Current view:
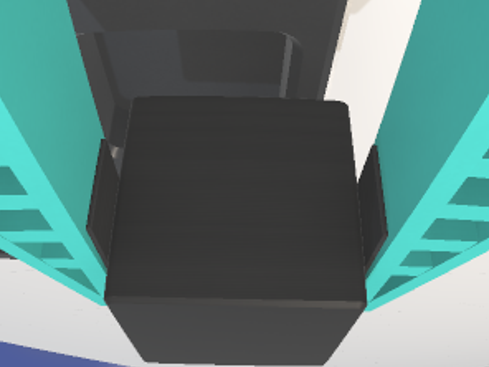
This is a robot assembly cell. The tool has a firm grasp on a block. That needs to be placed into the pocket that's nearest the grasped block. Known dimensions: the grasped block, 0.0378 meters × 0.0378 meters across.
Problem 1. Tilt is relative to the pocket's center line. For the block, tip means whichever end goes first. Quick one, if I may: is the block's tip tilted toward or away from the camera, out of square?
Away
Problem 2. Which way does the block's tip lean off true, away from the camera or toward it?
Away
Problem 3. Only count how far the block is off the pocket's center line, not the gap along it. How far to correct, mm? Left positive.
11.4 mm
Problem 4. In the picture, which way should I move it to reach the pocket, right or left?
left
